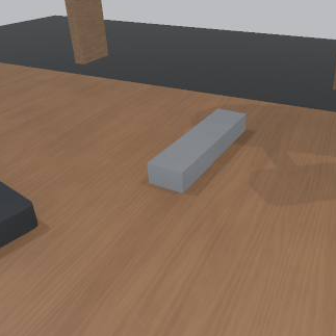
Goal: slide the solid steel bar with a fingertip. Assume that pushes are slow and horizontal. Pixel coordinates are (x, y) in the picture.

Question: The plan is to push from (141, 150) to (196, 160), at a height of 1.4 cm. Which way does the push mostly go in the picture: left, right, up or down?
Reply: right

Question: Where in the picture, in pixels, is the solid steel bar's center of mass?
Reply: (203, 144)

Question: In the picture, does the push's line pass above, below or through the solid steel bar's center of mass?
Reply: Below it

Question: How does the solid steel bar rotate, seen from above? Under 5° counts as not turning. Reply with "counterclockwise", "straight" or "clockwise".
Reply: counterclockwise
